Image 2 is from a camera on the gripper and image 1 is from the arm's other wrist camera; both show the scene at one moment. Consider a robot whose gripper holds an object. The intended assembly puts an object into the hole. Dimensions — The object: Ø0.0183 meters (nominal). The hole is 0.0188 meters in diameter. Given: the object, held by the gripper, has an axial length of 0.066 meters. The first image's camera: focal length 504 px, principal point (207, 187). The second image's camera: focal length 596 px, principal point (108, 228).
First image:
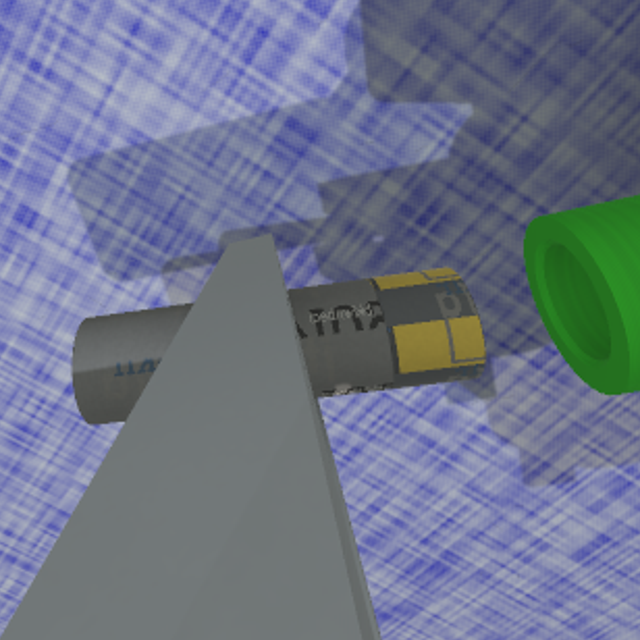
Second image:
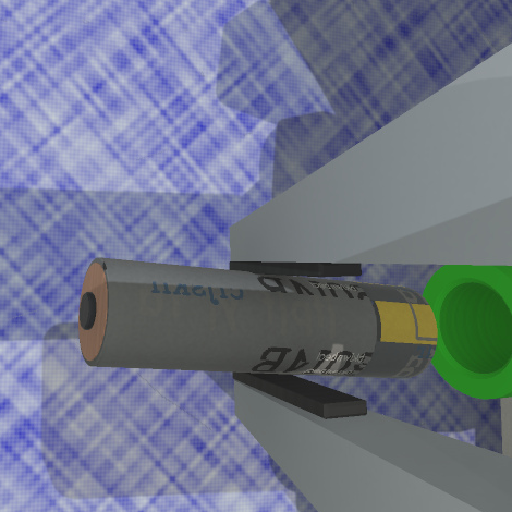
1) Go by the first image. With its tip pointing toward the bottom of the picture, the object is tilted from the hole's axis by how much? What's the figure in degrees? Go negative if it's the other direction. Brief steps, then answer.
Tip at (461, 321)
50 mm back along its center line: (171, 359)
If it were straight, that would be at (181, 373)
The difference has a component of 15.7 px toward the top of the picture
At about 5.81 px/mm, that's 15.7 / 5.81 = 2.7 mm
Its tail end leans asin(2.7 / 50) = 3° that way, so its tip points toward the bottom of the picture
Answer: 3
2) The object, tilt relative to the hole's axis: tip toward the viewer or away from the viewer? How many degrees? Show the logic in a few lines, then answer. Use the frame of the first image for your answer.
Tip at (461, 321)
50 mm back along its center line: (171, 359)
If it were straight, that would be at (181, 373)
The difference has a component of 9.4 px toward the viewer
At about 1.67 px/mm, that's 9.4 / 1.67 = 5.6 mm
Its tail end leans asin(5.6 / 50) = 6° that way, so its tip points away from the viewer
Answer: 6 degrees away
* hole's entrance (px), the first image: (568, 301)
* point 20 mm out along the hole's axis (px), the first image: (441, 325)
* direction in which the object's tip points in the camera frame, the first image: [0.98, -0.16, -0.09]
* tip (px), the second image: (401, 331)
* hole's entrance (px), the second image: (470, 327)
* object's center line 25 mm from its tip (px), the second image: (294, 324)
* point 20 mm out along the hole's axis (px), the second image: (388, 332)
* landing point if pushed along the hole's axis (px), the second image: (469, 327)
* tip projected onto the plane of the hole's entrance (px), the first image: (567, 301)
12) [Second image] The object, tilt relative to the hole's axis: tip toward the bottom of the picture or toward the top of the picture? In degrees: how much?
6 degrees down
